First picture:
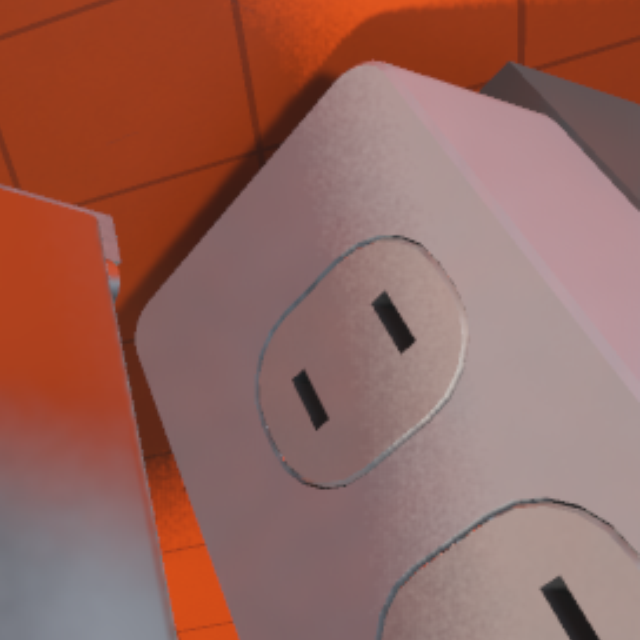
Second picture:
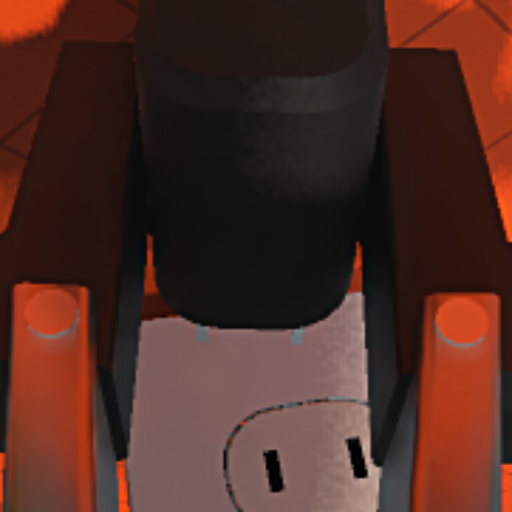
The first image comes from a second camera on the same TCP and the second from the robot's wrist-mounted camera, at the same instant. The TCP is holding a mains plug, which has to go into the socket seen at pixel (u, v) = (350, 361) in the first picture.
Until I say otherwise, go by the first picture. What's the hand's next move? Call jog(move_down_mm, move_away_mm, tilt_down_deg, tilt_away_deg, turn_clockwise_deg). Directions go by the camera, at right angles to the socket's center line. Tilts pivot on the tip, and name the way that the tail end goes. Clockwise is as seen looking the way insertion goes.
jog(1.6, -15.3, 0, 0, -10)
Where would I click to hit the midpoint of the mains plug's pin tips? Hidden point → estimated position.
(82, 274)
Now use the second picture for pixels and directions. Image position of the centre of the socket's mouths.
(315, 464)
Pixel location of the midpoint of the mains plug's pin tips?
(249, 325)
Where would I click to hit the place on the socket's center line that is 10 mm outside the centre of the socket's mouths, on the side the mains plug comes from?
(320, 438)
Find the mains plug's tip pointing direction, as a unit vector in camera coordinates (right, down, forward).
[0.02, 0.71, 0.71]
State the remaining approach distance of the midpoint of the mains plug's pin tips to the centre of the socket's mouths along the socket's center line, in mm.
23 mm
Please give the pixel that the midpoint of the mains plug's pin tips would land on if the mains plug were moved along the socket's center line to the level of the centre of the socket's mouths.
(247, 397)
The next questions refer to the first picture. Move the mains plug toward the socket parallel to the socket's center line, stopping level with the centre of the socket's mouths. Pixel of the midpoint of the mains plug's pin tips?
(256, 321)
